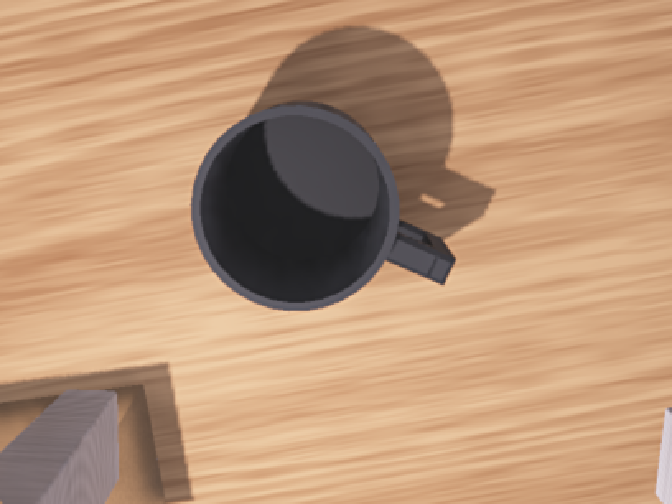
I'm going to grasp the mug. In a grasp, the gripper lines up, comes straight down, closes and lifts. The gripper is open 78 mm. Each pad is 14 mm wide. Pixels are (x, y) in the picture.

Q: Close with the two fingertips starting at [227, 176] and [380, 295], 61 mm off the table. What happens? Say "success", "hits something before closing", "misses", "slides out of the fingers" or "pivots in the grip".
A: hits something before closing
